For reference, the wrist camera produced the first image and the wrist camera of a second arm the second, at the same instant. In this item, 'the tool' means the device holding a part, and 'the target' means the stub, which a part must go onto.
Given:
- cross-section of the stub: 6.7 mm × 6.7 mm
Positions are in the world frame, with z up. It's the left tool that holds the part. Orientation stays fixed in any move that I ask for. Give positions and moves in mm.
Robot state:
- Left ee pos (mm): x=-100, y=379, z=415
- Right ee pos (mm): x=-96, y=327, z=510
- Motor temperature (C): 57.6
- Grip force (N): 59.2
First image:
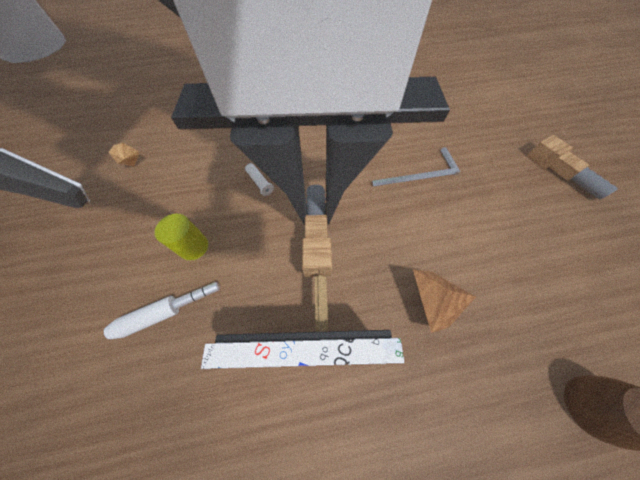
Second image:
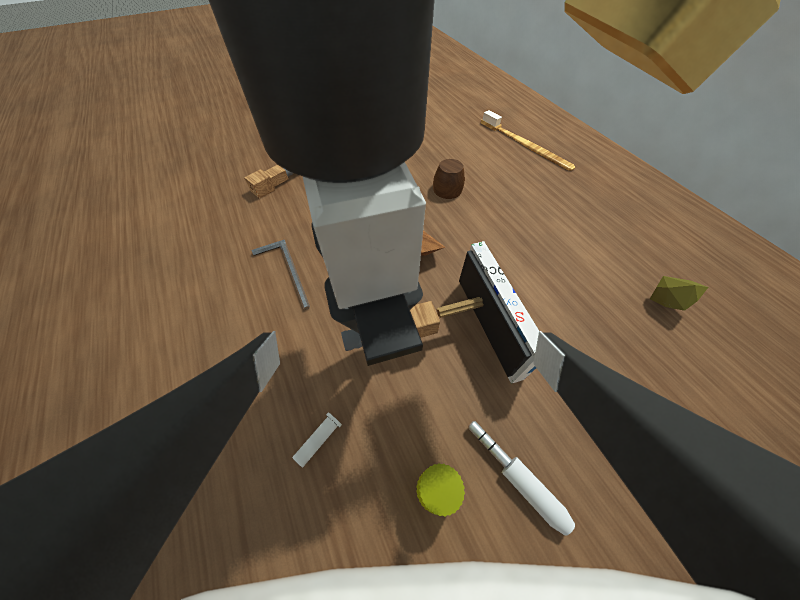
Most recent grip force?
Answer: 59.2 N
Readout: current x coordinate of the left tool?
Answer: -100
